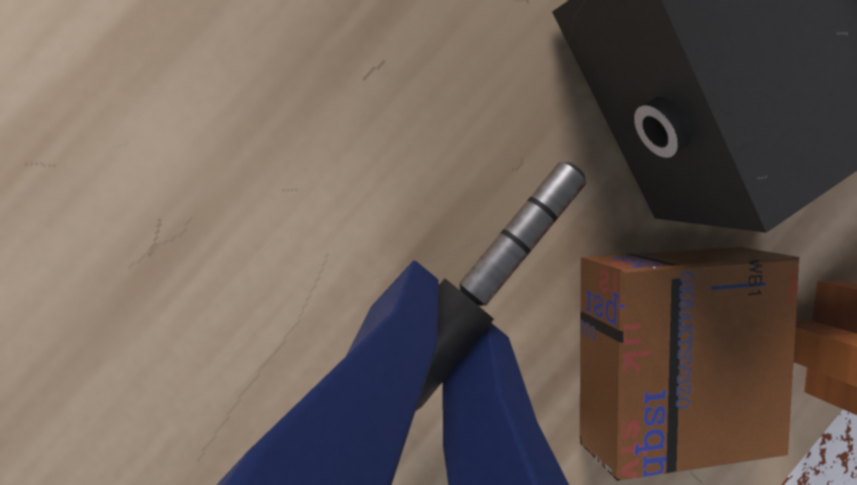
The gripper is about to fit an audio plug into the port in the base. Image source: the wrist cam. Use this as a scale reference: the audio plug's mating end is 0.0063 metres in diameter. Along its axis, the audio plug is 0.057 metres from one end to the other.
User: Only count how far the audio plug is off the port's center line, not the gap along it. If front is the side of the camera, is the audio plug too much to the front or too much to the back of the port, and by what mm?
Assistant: Too much to the front, 1 mm.

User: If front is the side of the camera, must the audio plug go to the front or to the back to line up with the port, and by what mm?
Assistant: To the back, 1 mm.

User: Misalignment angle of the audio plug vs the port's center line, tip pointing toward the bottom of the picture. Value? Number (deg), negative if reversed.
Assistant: -17.7

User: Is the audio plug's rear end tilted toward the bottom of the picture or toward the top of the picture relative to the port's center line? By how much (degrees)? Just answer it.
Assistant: Down, 17.7 degrees

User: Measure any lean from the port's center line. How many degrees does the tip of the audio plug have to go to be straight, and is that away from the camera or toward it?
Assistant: 5.7°, away from the camera

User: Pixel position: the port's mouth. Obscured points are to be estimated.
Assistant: (655, 131)

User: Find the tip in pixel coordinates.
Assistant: (575, 169)

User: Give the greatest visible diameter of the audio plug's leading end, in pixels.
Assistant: 25 px

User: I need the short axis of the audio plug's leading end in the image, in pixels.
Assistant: 7 px

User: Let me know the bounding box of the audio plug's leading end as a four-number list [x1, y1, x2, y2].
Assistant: [565, 161, 585, 177]

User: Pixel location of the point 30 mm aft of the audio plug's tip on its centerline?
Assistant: (469, 298)

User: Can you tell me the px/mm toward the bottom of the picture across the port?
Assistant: 5.4

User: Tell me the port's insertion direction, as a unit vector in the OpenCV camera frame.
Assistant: [0.84, -0.53, 0.11]

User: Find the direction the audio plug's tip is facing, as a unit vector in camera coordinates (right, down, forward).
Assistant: [0.64, -0.77, 0.02]

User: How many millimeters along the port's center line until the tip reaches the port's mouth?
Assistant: 18 mm

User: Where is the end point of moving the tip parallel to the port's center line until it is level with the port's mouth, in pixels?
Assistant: (652, 120)
